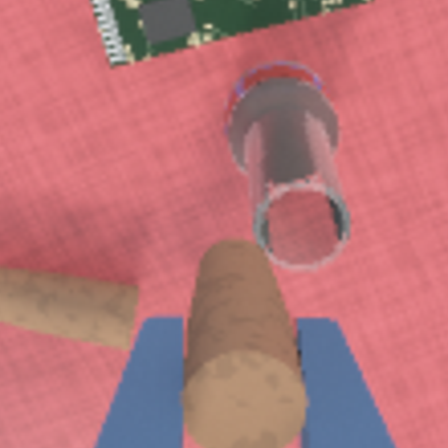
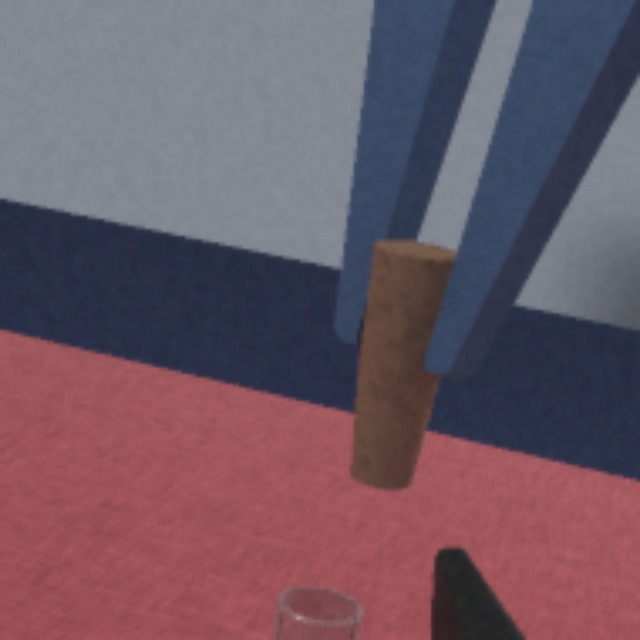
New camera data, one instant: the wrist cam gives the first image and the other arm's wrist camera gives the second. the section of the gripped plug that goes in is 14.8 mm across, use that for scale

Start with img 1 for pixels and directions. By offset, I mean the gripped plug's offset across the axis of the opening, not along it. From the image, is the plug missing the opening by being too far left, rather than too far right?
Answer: Yes

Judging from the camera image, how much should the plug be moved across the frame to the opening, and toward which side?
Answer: 12.2 mm toward the right

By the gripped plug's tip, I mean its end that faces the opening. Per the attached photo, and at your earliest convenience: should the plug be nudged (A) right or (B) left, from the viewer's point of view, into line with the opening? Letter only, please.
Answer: A

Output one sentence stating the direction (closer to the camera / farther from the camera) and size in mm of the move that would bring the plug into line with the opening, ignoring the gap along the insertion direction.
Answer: Move it 8.1 mm farther from the camera.

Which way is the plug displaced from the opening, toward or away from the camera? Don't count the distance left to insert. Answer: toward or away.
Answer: toward
